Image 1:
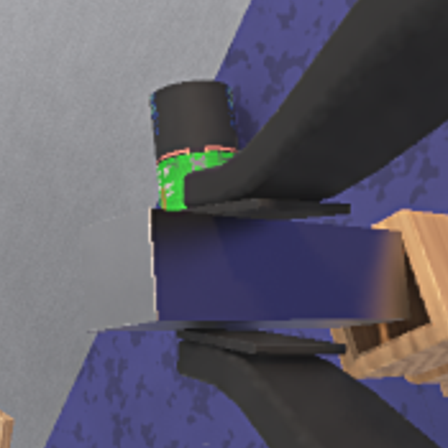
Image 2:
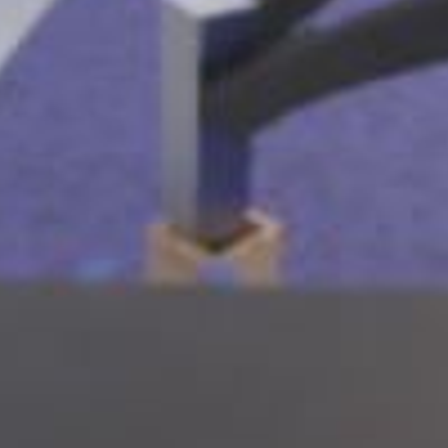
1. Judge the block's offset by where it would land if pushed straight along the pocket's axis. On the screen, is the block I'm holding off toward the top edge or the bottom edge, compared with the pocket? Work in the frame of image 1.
top

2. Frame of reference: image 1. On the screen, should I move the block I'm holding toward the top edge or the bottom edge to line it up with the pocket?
bottom

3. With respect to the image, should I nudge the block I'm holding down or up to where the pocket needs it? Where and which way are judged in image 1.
down

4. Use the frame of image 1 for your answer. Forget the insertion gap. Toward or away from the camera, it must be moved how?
Toward the camera

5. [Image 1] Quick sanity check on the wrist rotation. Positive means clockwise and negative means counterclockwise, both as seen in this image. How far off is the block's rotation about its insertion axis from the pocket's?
15°

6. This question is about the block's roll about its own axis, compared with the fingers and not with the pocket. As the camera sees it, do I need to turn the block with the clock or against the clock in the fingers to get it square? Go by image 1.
with

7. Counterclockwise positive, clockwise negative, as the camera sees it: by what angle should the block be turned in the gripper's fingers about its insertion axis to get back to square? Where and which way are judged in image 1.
-9°

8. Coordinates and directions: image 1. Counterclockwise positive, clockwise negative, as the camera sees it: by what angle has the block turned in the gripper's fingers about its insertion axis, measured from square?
9°
